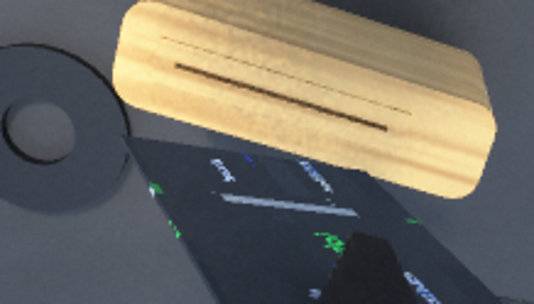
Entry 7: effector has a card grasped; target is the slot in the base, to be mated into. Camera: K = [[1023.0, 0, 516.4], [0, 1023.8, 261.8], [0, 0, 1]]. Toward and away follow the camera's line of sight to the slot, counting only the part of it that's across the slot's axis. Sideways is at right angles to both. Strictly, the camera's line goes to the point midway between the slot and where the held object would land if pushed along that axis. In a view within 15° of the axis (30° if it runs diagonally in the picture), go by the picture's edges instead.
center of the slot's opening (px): (283, 98)
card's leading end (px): (251, 155)
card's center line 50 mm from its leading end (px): (335, 256)
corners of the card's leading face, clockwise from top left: (127, 135), (359, 169), (358, 173), (126, 139)
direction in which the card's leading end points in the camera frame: [-0.49, -0.43, 0.75]
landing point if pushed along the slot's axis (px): (275, 95)
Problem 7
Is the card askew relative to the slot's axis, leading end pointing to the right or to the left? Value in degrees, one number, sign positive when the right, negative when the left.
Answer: -23
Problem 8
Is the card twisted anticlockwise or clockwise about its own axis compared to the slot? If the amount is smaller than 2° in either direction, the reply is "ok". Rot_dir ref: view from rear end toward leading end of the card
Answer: ok
